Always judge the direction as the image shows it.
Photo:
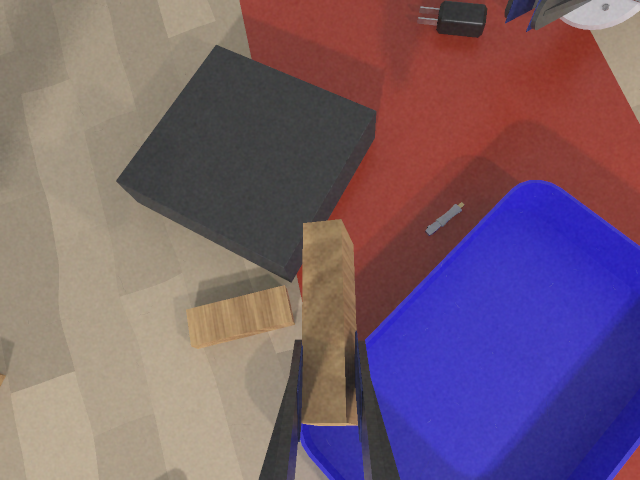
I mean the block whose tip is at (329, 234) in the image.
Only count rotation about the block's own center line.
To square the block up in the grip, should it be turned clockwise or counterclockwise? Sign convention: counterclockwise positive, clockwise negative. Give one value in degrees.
-12.6
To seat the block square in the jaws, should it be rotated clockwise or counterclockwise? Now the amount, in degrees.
12.6° clockwise
